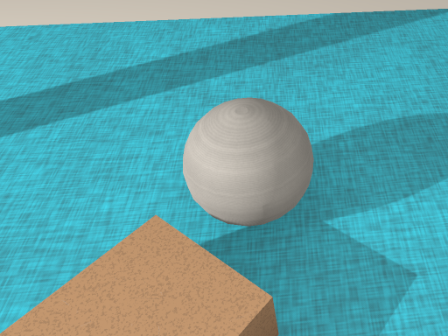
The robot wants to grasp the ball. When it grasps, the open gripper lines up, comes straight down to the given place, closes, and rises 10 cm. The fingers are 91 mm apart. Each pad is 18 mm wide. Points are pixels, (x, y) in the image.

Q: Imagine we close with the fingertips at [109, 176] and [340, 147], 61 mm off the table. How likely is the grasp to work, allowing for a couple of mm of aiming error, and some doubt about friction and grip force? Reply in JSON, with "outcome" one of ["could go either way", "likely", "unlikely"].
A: {"outcome": "unlikely"}
